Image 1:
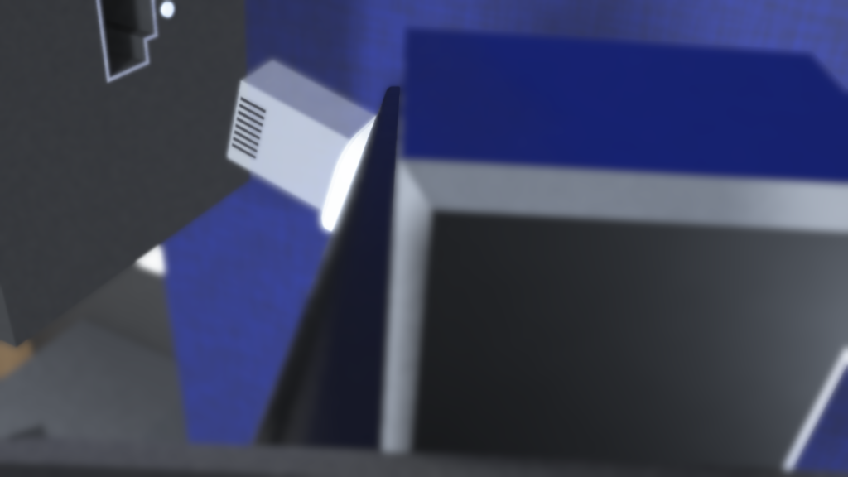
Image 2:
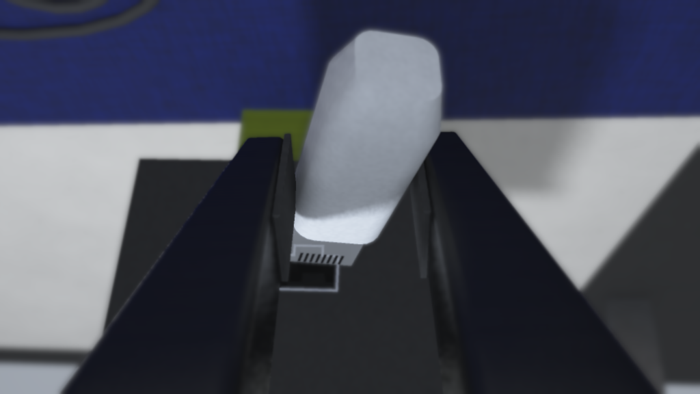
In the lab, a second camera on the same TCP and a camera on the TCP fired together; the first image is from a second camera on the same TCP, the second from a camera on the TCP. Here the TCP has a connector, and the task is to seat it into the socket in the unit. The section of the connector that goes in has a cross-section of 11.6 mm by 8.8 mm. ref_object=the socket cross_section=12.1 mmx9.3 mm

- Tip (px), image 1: [248, 108]
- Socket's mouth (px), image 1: [123, 26]
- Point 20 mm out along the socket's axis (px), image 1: [250, 62]
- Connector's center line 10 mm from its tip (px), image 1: [317, 146]
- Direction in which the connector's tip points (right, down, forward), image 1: [-0.87, -0.48, 0.13]
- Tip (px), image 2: [318, 246]
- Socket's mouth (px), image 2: [307, 272]
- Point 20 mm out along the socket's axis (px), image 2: [297, 231]
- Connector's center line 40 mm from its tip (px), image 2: [377, 111]
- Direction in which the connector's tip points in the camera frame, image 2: [-0.22, 0.48, 0.85]
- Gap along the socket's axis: 22.2 mm
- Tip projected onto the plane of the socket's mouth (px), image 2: [325, 290]
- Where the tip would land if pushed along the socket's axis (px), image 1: [105, 64]
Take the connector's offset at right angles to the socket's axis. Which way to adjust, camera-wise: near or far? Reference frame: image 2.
Far.
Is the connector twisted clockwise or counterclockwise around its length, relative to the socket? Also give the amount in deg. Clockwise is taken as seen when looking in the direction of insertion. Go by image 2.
Counterclockwise, 3°
